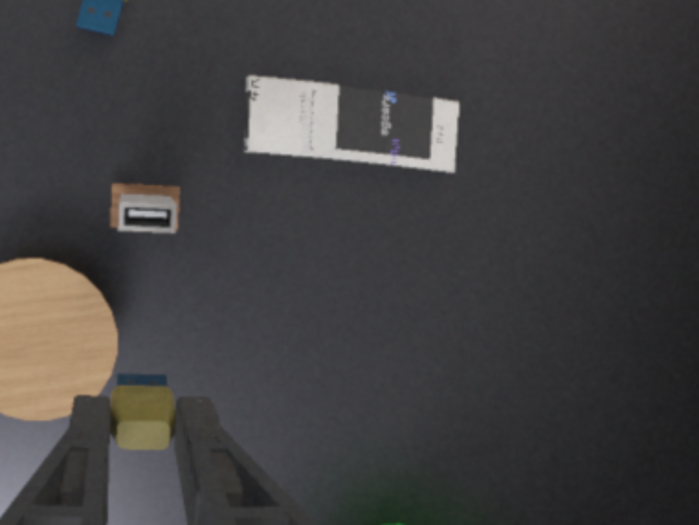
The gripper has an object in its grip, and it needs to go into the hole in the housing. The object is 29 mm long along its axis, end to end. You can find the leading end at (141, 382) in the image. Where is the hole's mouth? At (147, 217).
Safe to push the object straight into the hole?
Not yet. Swing the object's rear end 2° up in the image, pivoting on its leading end. Shift the object 1.7 mm right and 37.4 mm up in the image. Then push it straight in.
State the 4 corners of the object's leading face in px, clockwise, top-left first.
(116, 373), (166, 374), (165, 391), (116, 390)
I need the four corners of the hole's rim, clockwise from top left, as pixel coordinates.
(124, 207), (171, 209), (170, 227), (123, 225)
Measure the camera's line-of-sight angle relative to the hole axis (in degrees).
6°
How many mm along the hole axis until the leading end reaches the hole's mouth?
Can't tell exactly when looking along the axis: about 13 to 32 mm. A look from the side would settle it.
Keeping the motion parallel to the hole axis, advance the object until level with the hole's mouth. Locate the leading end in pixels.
(140, 352)
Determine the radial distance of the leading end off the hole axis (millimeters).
37.4 mm
